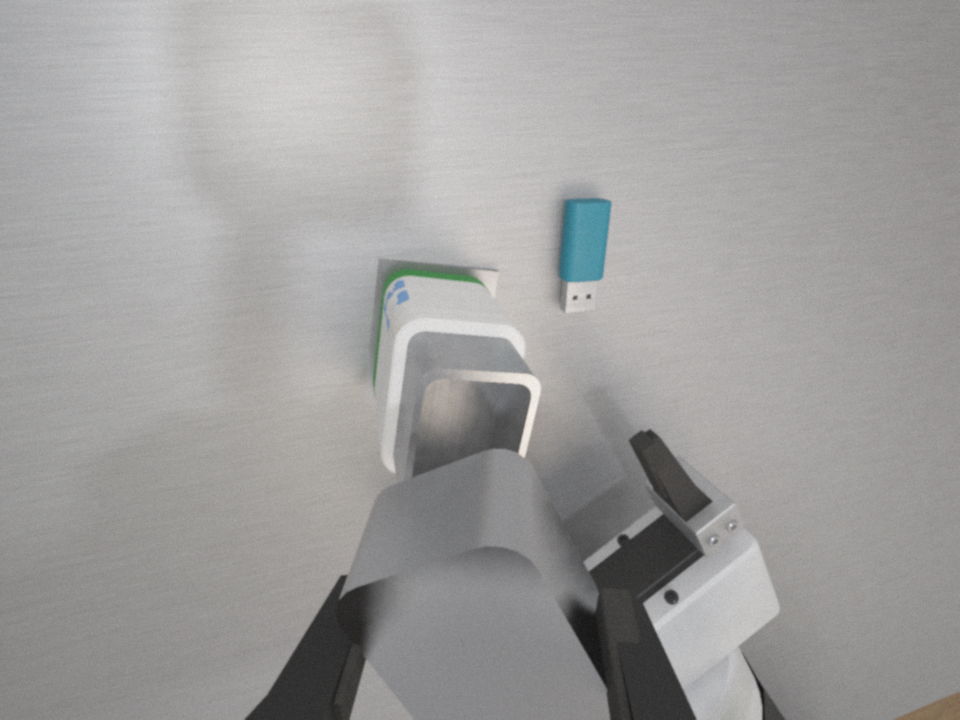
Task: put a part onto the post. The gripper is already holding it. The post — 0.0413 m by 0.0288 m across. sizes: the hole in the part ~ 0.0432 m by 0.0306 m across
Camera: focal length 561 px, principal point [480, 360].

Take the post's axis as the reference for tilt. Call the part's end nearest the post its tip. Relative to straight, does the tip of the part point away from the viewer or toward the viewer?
away
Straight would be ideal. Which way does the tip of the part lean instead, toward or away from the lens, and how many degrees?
Away from the lens, 4°
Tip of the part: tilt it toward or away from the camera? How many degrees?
Toward, 4°
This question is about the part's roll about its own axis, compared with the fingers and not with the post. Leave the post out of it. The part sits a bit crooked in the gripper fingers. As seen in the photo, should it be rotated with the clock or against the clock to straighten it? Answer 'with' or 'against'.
with
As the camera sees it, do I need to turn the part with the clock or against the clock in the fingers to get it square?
with
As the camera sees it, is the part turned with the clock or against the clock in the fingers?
against
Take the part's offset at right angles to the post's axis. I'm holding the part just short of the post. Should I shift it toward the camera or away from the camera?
I should shift it toward the camera.
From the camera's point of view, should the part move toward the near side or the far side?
Toward the near side.
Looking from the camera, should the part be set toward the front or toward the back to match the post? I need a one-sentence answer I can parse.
It should be set toward the front.
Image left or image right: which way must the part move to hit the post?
Image right
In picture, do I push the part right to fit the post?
Yes
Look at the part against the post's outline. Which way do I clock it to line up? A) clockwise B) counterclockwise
A
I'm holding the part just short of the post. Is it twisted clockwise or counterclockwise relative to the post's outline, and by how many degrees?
Counterclockwise, 36 degrees.
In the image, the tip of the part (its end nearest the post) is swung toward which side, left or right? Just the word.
right
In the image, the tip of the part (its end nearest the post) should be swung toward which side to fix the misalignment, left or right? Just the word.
left
